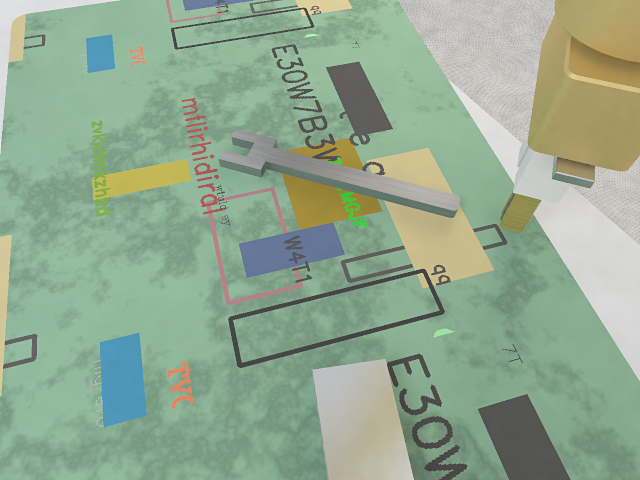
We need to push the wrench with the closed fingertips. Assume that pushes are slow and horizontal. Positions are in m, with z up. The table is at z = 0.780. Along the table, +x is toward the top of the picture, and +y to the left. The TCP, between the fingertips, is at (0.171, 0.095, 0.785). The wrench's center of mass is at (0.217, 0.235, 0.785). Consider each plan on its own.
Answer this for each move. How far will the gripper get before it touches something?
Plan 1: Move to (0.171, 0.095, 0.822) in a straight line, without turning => All the way
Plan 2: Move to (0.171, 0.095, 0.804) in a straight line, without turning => All the way
